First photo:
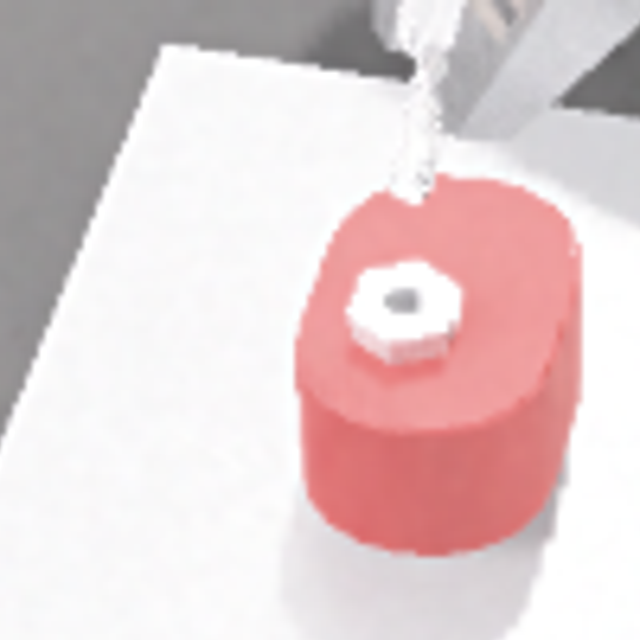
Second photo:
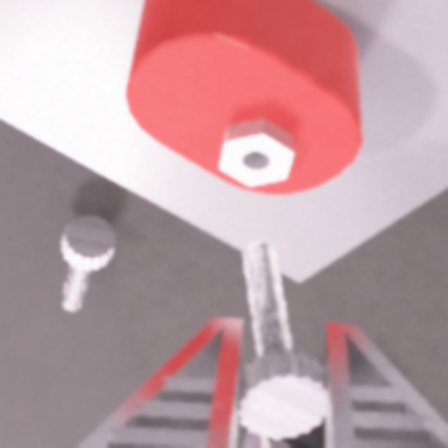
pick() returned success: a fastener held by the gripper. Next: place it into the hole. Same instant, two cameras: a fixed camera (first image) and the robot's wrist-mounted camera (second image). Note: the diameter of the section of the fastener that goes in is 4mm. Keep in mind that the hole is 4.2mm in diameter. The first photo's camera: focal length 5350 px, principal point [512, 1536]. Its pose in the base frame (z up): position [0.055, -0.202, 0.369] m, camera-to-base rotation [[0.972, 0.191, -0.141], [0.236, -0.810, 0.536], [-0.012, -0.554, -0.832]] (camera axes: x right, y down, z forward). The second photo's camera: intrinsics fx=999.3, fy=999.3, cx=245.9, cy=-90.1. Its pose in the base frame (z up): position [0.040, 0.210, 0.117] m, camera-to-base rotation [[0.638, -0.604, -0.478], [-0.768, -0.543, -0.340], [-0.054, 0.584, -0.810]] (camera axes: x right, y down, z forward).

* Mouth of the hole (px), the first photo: [404, 301]
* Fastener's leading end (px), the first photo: [410, 185]
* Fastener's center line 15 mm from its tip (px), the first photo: [442, 64]
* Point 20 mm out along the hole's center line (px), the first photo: [398, 130]
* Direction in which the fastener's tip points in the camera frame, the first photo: [-0.20, 0.48, 0.86]
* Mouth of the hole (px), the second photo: [256, 160]
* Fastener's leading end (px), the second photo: [259, 251]
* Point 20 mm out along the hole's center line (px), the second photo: [248, 294]
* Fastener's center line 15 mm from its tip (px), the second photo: [276, 354]
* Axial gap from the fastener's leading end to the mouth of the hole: 14.4 mm
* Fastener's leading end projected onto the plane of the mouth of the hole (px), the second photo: [263, 158]
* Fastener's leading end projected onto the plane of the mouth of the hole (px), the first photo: [414, 306]
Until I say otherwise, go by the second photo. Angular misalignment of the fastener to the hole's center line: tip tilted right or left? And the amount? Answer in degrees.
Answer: 9 degrees left
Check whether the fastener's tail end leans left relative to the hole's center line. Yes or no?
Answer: No
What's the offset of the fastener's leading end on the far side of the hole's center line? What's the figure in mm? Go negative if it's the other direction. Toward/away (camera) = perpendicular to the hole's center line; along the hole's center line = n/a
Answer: -0.5
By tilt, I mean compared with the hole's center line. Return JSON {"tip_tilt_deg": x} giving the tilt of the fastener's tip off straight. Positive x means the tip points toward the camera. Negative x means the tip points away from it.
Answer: {"tip_tilt_deg": -9}
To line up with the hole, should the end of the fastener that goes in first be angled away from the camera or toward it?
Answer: toward
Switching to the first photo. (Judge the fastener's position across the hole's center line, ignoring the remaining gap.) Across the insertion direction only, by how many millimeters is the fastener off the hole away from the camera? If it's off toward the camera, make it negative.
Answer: -0.7 mm
